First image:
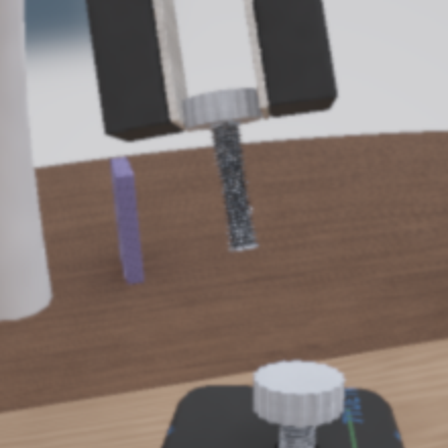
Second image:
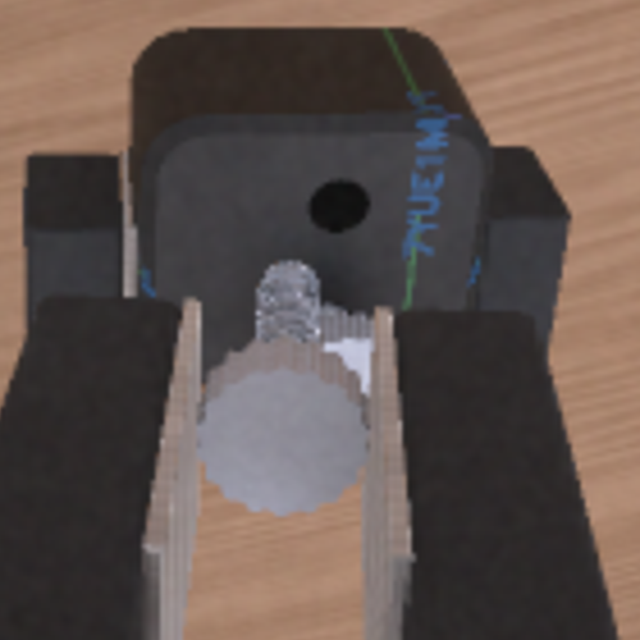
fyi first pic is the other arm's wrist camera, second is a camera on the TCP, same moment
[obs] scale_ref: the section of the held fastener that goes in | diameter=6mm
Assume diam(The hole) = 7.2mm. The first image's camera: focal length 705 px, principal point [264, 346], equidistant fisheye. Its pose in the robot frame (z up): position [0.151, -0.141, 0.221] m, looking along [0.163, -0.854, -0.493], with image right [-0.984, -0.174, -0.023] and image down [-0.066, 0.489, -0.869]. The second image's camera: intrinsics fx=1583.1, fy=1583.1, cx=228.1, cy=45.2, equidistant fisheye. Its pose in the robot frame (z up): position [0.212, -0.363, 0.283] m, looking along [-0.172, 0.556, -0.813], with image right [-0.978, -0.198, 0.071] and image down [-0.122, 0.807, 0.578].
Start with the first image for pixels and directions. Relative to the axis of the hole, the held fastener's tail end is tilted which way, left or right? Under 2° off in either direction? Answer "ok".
left
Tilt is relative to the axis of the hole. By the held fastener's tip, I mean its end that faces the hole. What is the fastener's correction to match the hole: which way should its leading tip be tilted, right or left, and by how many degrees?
Left, 9.2 degrees
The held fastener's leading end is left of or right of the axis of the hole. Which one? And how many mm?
left, 10.1 mm
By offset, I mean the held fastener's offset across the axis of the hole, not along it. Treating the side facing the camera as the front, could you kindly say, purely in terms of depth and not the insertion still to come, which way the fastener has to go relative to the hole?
Toward the front
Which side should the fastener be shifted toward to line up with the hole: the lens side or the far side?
the lens side
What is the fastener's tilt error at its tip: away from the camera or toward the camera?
The tip is off by 6.7° toward the camera.
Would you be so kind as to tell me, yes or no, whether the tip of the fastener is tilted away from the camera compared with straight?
No
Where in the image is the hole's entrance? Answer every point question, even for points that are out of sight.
[296, 405]
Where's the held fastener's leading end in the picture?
[243, 248]
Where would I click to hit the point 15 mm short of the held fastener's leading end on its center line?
[231, 168]
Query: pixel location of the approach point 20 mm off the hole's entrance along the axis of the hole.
[299, 301]
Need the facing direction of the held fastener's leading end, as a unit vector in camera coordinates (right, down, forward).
[0.15, 0.97, 0.21]
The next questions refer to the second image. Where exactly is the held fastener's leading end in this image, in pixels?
[289, 287]
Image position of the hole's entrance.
[339, 206]
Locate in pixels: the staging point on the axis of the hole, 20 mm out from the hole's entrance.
[370, 301]
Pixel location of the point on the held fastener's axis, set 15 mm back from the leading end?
[286, 362]
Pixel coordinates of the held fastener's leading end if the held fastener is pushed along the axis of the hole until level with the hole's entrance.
[254, 151]
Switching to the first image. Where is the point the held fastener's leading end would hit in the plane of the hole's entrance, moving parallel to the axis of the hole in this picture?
[243, 389]
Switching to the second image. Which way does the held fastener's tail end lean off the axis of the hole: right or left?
left
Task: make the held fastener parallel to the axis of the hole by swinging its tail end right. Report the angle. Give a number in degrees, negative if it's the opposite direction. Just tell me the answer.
6.9
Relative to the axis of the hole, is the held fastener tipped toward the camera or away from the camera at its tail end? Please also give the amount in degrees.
toward, 9.1°
